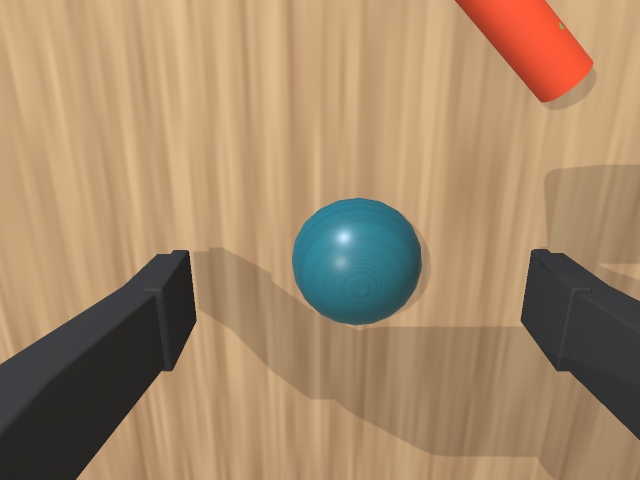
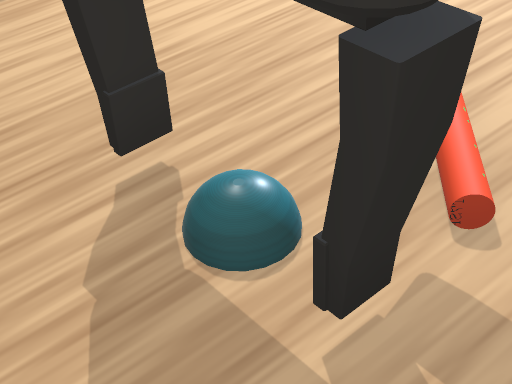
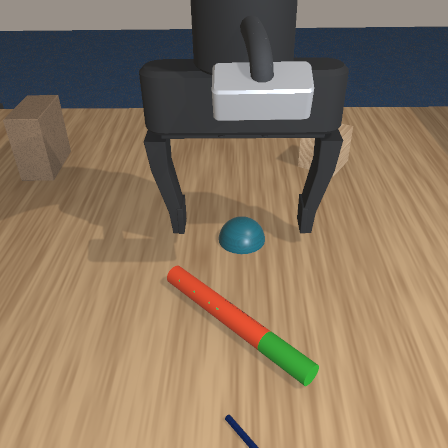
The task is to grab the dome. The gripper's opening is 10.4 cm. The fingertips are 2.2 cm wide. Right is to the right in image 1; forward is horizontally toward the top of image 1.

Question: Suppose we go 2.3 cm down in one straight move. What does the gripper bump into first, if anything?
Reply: The table
